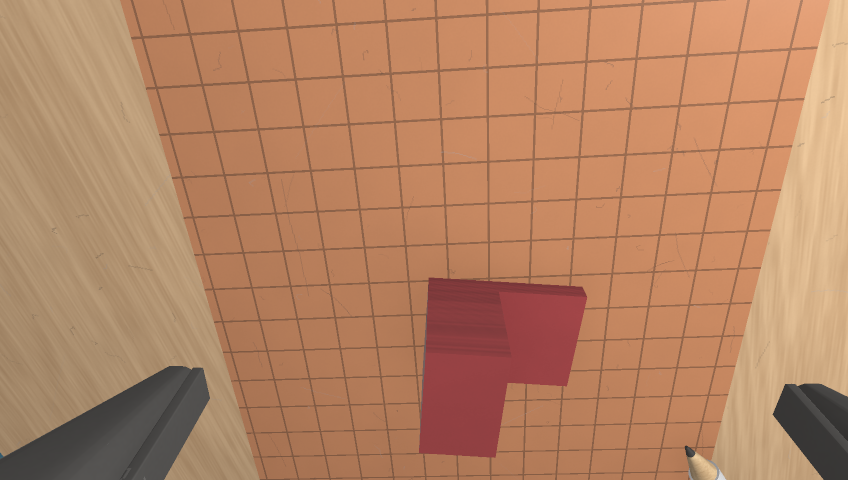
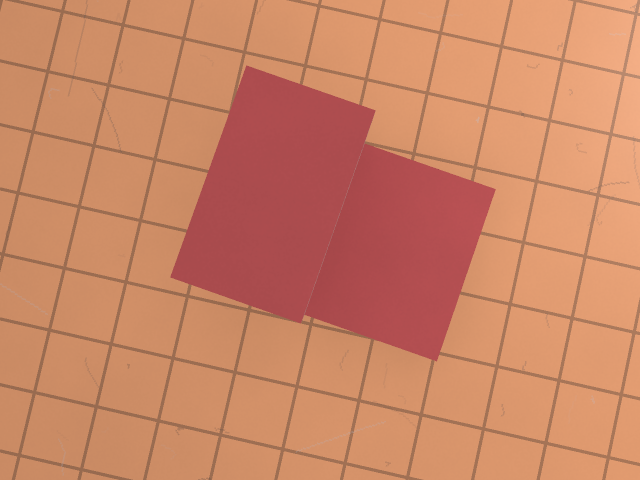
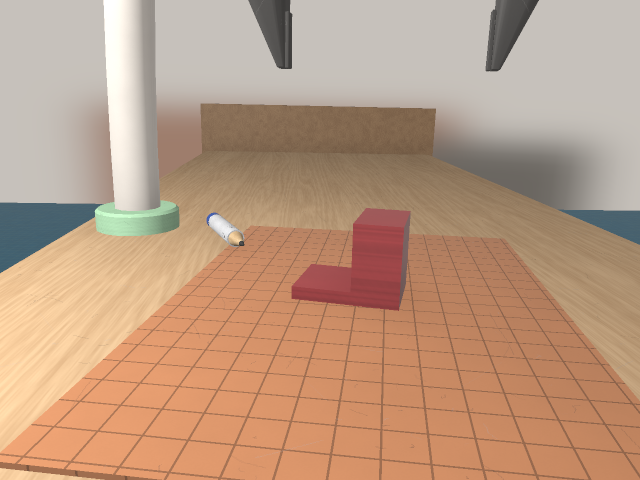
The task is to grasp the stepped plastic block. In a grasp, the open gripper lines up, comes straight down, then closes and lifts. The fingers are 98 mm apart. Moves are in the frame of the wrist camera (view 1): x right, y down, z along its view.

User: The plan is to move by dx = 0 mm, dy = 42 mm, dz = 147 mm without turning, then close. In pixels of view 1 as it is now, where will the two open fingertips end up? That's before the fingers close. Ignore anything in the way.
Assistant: (342, 383) and (555, 389)

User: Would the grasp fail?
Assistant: No.

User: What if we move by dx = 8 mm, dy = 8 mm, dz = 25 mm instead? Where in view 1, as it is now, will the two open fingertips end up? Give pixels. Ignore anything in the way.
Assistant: (288, 386) and (733, 399)

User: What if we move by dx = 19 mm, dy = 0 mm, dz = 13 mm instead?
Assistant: (329, 364) and (828, 378)

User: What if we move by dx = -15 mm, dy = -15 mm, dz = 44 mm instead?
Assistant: (221, 275) and (599, 284)

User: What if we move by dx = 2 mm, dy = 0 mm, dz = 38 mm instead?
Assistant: (282, 339) and (678, 349)
